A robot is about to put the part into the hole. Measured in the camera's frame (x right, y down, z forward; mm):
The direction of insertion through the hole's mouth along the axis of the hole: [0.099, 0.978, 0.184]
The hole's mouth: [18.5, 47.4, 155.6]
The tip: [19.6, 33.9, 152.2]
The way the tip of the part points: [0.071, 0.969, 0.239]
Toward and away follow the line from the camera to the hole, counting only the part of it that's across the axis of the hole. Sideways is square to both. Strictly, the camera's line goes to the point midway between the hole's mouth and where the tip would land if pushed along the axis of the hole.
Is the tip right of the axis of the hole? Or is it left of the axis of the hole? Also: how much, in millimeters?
Right, 2.5 mm

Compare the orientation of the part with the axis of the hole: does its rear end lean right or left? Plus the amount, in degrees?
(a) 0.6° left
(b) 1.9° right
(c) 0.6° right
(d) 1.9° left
b

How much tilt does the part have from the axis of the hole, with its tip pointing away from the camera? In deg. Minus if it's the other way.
+3.0
